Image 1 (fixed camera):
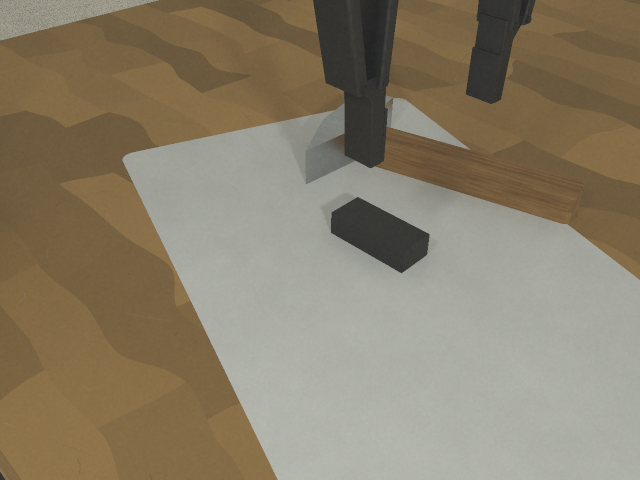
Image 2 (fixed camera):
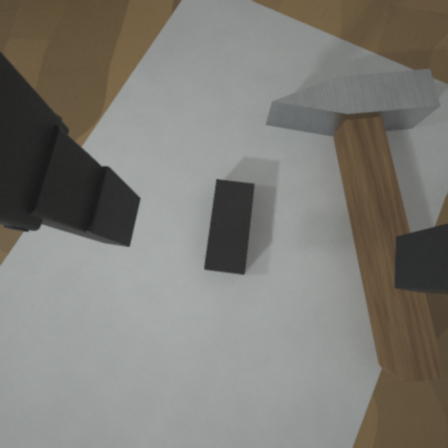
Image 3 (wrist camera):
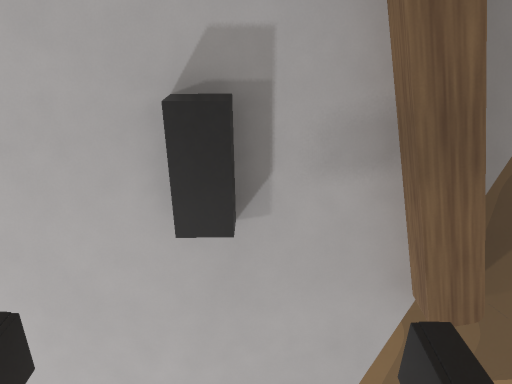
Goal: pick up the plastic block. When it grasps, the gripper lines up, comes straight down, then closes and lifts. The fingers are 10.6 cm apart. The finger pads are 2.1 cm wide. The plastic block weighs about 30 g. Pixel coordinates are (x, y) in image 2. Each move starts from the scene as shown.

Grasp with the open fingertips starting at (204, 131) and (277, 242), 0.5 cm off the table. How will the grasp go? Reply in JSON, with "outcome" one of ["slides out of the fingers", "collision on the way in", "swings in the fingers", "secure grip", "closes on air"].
{"outcome": "slides out of the fingers"}

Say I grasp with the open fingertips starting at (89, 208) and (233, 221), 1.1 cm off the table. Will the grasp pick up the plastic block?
No

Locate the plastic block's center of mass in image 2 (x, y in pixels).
(229, 227)

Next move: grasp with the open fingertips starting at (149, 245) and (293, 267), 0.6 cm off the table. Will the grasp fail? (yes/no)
no

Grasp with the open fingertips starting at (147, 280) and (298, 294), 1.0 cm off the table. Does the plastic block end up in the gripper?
No.

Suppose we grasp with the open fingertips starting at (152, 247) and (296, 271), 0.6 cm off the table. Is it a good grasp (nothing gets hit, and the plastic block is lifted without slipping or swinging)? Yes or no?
Yes

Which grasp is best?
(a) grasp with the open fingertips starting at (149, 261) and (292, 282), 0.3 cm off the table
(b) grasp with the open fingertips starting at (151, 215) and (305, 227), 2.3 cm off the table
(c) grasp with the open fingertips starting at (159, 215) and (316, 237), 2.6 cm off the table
(a)

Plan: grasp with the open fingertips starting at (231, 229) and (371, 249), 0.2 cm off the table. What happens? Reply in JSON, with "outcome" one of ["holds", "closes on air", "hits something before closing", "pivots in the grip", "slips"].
{"outcome": "hits something before closing"}

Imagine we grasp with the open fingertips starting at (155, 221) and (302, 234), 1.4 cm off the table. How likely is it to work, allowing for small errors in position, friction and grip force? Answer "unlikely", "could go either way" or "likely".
likely
